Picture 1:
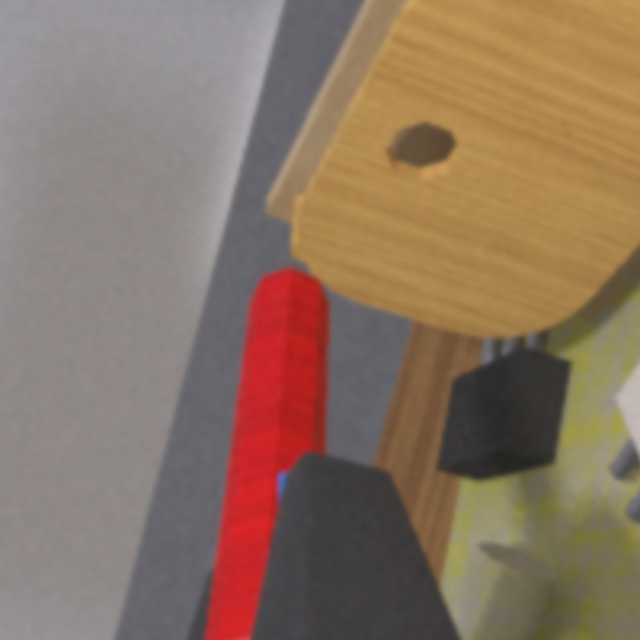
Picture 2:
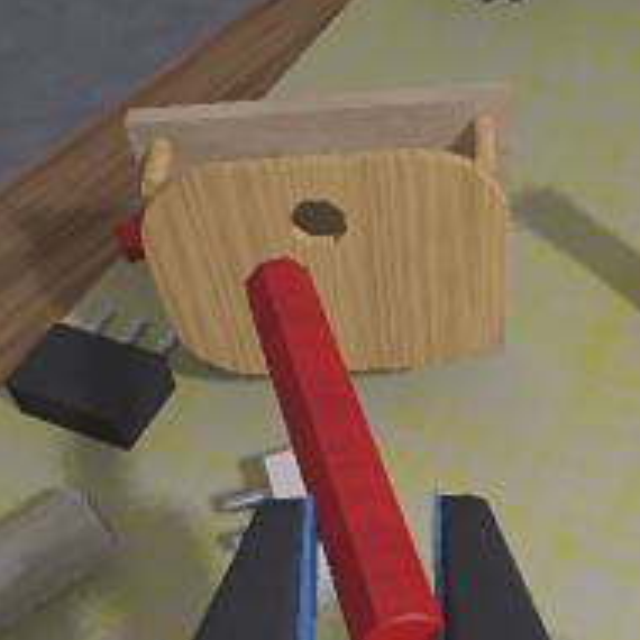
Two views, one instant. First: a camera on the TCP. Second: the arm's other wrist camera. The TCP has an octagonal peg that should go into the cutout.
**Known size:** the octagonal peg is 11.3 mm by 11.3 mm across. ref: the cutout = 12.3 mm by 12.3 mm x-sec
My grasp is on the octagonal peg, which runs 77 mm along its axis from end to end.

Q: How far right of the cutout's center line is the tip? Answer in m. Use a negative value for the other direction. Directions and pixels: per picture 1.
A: -0.0210

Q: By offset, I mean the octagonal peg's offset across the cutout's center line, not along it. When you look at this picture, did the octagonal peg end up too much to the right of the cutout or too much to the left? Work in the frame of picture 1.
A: left

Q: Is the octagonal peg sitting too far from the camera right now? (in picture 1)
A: No

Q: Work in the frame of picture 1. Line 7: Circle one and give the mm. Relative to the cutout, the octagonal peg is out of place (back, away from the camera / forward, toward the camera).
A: Forward, toward the camera, 6.6 mm

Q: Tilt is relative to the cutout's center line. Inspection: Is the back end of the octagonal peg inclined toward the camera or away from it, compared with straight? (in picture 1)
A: The back end is inclined 17° toward the camera.

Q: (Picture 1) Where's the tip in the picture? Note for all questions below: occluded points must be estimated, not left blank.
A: [290, 301]

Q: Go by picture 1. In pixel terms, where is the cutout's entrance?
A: [422, 152]

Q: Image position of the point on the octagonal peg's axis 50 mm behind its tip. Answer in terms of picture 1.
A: [273, 510]

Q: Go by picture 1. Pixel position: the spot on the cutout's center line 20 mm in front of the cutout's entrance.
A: [423, 232]

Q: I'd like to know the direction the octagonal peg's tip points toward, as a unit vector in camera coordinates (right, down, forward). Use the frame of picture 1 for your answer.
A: [0.04, -0.64, 0.76]

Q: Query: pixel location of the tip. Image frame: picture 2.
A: [277, 284]

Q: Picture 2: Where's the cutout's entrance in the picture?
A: [317, 223]

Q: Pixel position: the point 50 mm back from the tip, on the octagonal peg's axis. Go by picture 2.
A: [347, 489]

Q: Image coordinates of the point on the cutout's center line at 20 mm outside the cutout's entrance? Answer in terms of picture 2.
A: [313, 288]

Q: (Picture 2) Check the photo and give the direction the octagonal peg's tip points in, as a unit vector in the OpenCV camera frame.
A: [-0.26, -0.72, 0.64]

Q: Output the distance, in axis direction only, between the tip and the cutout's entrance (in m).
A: 0.0422 m

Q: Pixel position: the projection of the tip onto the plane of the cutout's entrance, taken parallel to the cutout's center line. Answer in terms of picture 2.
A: [292, 136]

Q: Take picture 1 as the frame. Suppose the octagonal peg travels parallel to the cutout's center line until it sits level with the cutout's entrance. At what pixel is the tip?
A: [303, 119]

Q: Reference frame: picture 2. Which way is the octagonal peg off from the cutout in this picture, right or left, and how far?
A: Left, 6.7 mm

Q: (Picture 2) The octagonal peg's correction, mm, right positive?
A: 6.7 mm
